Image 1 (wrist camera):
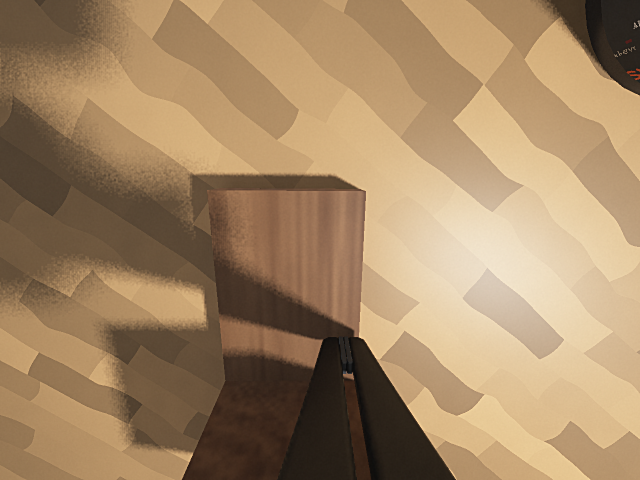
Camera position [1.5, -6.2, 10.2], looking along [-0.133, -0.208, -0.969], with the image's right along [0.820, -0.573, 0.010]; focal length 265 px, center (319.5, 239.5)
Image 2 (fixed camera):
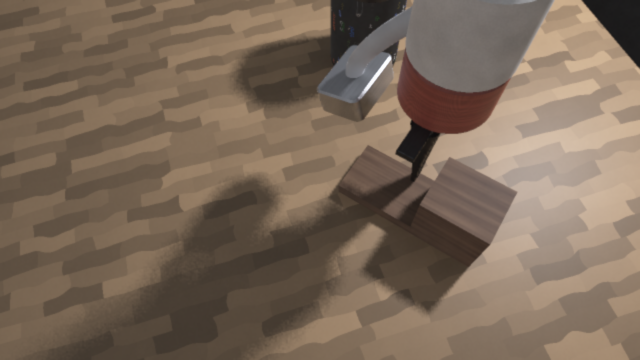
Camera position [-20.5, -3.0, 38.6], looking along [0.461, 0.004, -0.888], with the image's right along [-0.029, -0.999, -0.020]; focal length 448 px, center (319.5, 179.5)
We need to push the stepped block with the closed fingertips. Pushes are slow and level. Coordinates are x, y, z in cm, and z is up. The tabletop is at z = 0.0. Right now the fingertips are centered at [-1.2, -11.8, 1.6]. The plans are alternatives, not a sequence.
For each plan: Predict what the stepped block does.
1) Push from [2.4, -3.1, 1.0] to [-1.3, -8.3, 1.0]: It slides along with almost no turn.
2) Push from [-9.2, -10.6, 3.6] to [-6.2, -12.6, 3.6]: It slides along with almost no turn.
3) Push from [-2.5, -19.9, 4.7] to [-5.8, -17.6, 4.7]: It slides, and turns clockwise by about 15° (seen from above).
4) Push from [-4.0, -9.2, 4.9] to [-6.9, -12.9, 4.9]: It slides, and turns counterclockwise by about 10° (seen from above).
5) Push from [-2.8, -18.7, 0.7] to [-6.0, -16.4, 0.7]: It slides, and turns clockwise by about 25° (seen from above).
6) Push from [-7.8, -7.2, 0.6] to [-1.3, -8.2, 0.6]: It slides, and turns clockwise by about 20° (seen from above).
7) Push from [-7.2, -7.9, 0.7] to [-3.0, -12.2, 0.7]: It slides, and turns clockwise by about 35° (seen from above).
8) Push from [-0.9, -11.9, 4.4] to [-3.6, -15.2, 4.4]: It slides, and turns clockwise by about 10° (seen from above).
